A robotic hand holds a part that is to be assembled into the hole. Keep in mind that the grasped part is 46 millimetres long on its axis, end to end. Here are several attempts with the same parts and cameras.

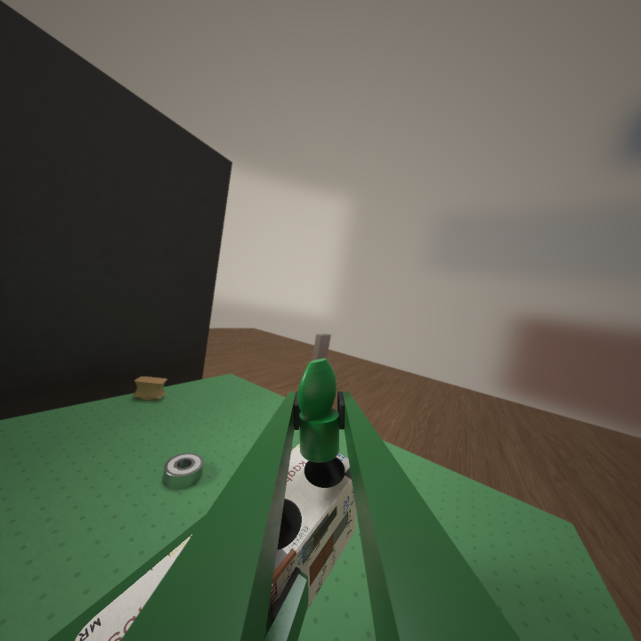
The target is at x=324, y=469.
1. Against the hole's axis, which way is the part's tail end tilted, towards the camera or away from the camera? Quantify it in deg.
11.7° away
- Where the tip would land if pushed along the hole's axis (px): x=319, y=469
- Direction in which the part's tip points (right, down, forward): [0.01, 1.00, 0.05]
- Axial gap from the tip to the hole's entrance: 11.5 mm

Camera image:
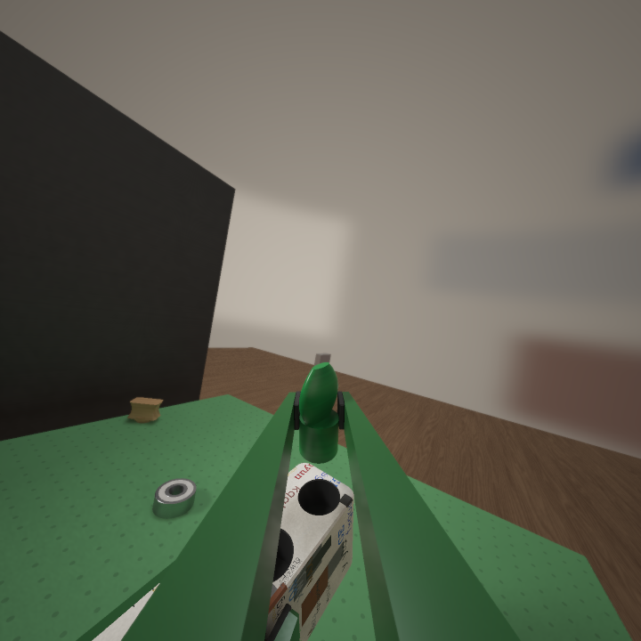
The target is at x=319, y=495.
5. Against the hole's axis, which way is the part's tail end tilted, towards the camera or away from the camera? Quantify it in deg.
1.0° towards
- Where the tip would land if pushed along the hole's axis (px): x=318, y=482
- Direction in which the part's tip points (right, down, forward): [-0.03, 0.98, 0.19]
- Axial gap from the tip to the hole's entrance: 19.6 mm

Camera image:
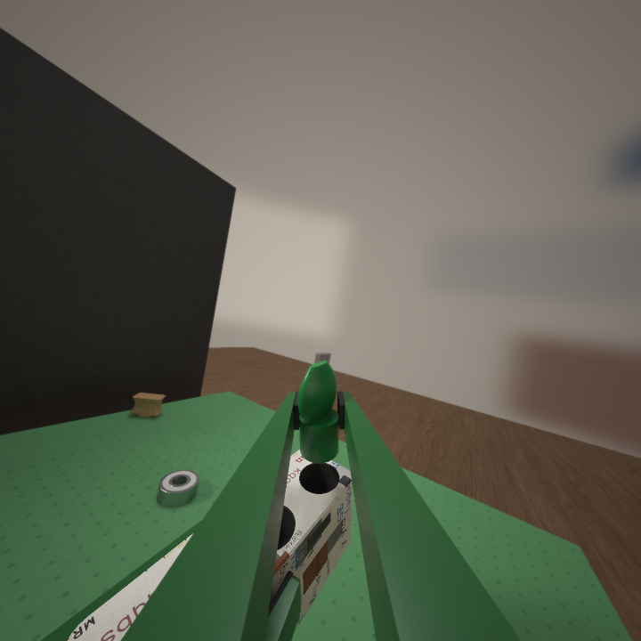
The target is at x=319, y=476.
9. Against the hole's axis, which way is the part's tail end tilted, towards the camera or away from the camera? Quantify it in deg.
1.5° away
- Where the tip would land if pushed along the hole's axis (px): x=319, y=476
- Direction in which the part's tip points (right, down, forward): [0.01, 0.99, 0.15]
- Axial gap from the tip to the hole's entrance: 15.5 mm

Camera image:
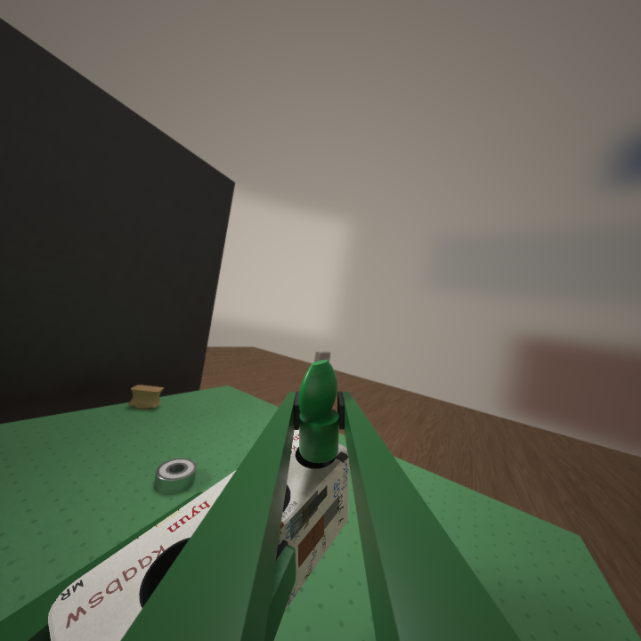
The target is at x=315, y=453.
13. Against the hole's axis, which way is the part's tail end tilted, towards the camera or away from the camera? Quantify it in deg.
4.0° away
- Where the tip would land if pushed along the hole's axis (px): x=318, y=455
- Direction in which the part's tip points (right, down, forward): [-0.01, 0.99, 0.10]
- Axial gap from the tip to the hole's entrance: 2.6 mm

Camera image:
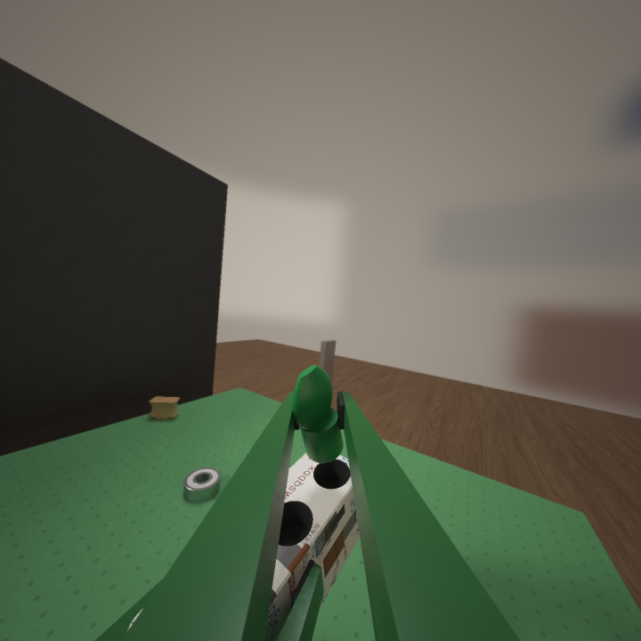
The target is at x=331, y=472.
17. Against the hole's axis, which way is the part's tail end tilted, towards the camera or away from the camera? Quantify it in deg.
3.9° towards
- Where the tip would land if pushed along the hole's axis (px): x=327, y=482
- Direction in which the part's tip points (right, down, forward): [0.18, 0.94, 0.29]
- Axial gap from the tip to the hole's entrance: 21.8 mm

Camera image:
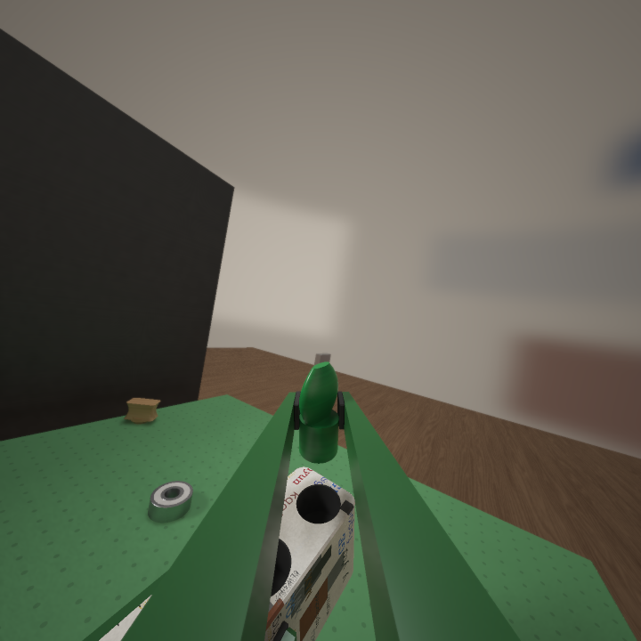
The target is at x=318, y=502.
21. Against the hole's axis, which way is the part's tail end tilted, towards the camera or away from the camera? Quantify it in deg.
0.2° towards
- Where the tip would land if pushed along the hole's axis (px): x=318, y=479
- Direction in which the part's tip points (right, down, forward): [-0.03, 0.98, 0.18]
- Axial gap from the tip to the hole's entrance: 17.5 mm

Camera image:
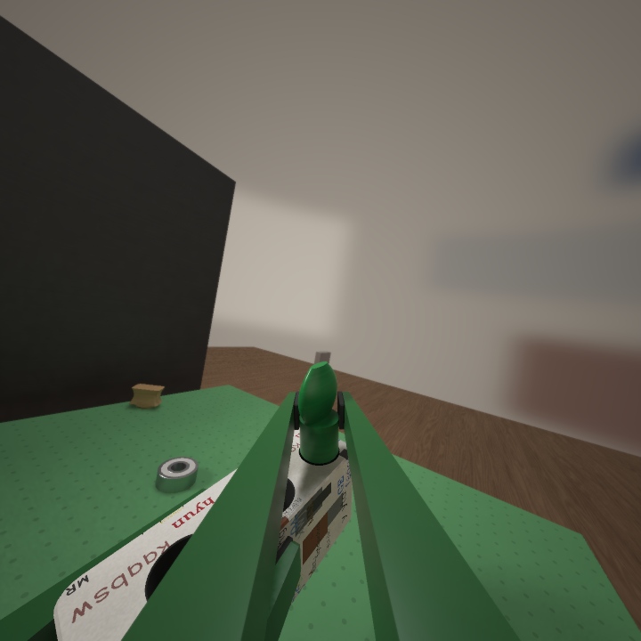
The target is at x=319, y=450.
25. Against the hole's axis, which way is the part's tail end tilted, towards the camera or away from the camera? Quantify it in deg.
0.0°
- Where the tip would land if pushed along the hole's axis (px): x=319, y=450
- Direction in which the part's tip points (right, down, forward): [0.00, 0.98, 0.17]
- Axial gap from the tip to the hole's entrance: 0.1 mm

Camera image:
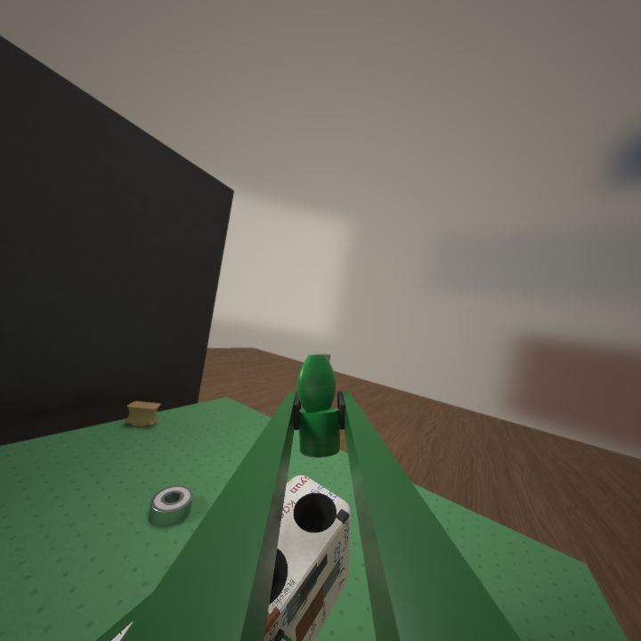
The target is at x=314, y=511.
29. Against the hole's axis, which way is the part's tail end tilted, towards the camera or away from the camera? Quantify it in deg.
20.4° away
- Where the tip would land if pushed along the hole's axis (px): x=320, y=502
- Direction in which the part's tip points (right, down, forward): [0.04, 0.98, -0.18]
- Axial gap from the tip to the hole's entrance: 29.5 mm
